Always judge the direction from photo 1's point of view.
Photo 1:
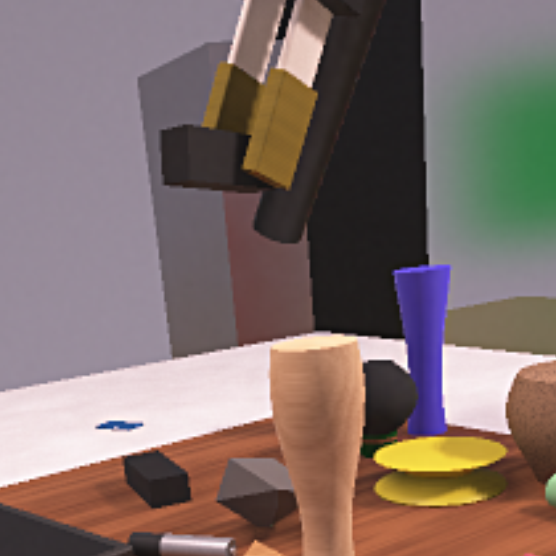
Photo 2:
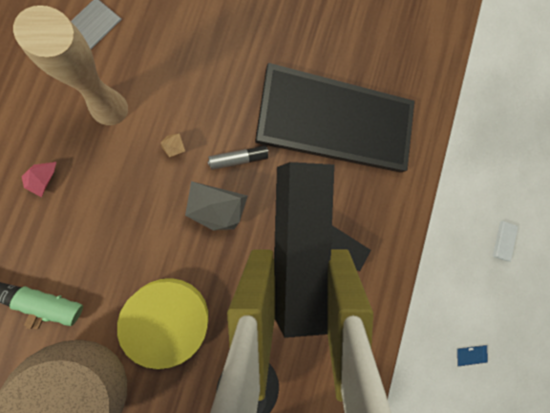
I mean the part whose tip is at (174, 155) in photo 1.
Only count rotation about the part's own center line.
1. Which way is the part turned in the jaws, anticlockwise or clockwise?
Anticlockwise

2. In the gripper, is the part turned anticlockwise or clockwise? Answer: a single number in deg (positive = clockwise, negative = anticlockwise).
-16
